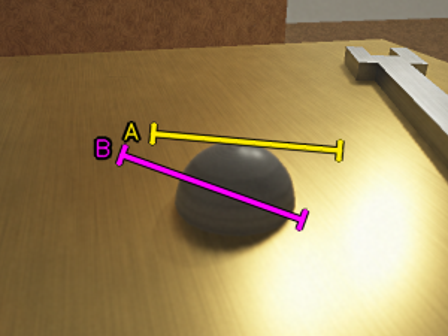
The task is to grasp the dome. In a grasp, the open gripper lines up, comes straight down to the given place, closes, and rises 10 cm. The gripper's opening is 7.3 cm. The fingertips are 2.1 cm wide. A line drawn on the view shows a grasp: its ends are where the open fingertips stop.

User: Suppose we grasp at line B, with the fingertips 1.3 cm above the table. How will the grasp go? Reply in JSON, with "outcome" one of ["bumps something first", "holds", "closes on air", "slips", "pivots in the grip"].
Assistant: {"outcome": "slips"}
